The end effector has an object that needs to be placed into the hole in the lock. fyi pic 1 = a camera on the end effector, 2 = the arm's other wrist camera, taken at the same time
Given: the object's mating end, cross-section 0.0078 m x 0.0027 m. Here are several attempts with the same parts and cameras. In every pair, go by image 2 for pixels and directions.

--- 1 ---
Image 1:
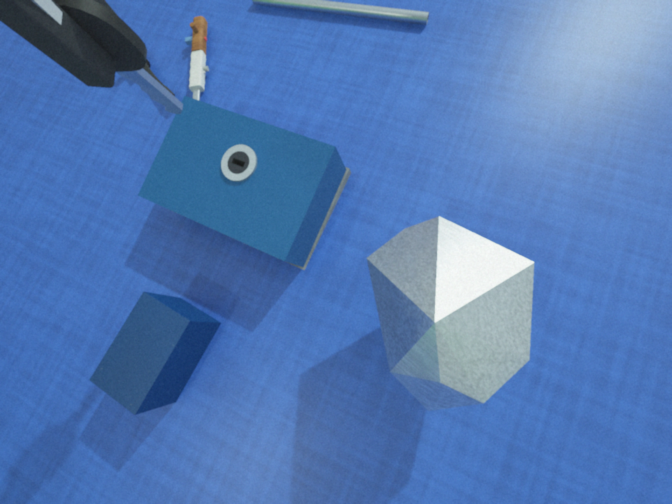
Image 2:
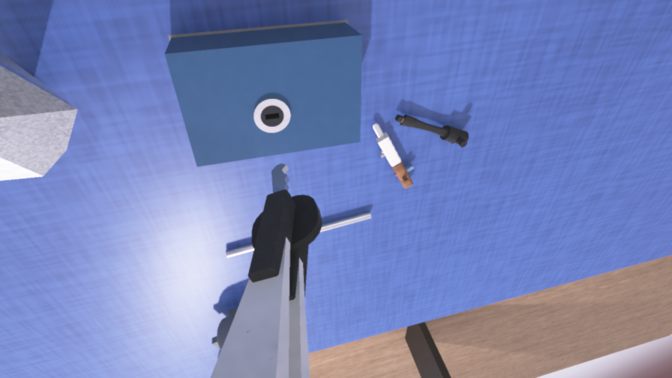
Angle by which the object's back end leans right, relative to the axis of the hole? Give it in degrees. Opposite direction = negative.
-4

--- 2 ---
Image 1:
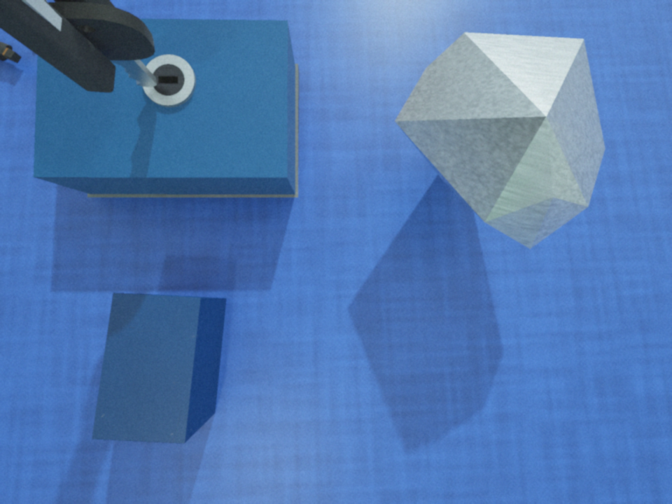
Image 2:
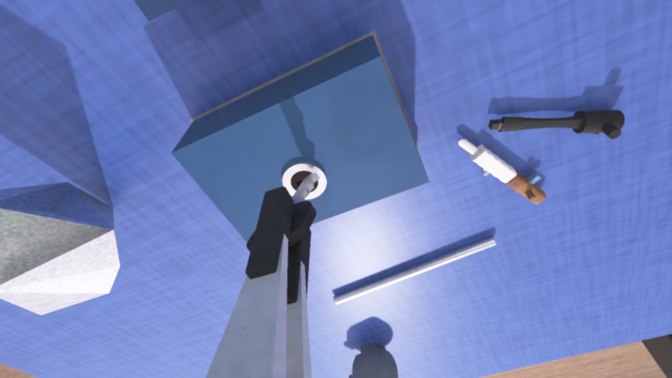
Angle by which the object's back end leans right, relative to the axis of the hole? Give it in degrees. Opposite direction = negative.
-15

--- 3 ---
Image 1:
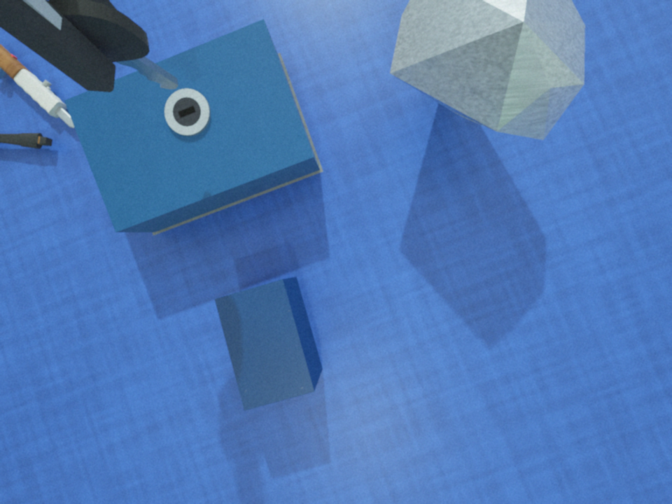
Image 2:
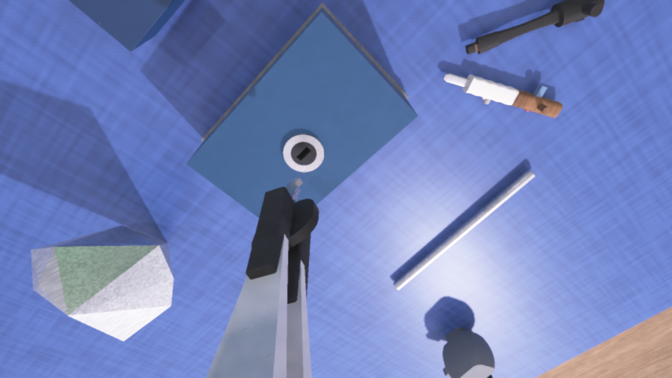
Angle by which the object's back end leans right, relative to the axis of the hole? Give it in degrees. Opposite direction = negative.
-1
